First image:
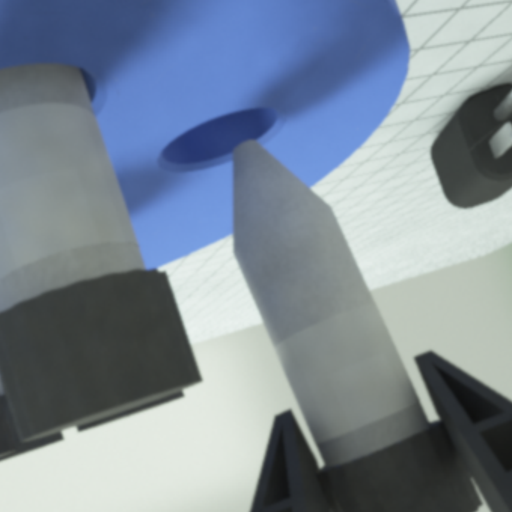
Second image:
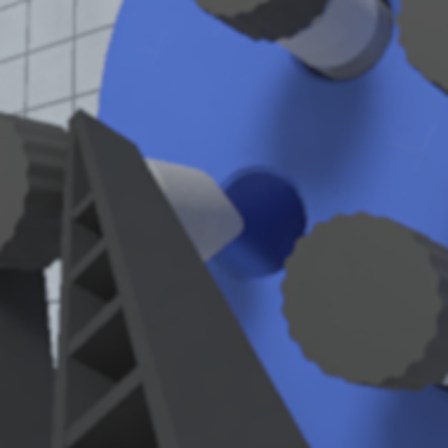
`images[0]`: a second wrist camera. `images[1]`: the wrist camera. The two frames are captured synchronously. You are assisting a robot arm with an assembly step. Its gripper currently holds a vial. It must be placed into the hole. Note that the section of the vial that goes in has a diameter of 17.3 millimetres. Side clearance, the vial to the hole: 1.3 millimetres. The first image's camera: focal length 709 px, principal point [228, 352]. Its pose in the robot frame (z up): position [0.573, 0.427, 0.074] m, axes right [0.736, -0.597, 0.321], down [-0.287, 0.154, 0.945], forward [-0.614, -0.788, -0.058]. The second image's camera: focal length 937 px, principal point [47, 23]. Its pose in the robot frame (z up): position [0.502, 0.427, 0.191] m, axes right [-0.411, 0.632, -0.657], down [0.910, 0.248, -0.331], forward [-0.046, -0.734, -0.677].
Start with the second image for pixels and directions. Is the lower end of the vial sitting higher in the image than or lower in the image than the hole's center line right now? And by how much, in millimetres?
1.6 mm lower
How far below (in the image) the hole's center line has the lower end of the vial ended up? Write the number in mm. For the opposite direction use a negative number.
1.6
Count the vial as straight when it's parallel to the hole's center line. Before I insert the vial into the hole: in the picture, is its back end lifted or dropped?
Dropped
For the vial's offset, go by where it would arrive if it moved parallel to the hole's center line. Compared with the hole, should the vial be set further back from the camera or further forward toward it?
Further forward
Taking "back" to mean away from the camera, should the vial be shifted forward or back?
forward
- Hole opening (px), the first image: [221, 142]
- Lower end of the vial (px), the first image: [244, 147]
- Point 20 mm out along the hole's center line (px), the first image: [261, 258]
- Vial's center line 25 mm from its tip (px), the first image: [306, 285]
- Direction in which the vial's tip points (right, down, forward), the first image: [-0.39, -0.91, 0.13]
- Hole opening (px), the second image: [254, 222]
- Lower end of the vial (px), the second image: [232, 224]
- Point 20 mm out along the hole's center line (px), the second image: [195, 201]
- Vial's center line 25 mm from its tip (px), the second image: [151, 212]
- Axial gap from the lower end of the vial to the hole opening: 1.6 mm
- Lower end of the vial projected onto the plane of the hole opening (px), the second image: [237, 226]
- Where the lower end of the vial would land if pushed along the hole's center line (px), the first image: [241, 138]
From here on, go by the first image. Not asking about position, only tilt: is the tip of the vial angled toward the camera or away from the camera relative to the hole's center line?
Away
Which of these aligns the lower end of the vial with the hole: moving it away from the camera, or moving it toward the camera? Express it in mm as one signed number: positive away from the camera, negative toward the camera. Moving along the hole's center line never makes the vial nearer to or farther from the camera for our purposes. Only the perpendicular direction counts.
-1.5
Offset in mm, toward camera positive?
-1.5 mm
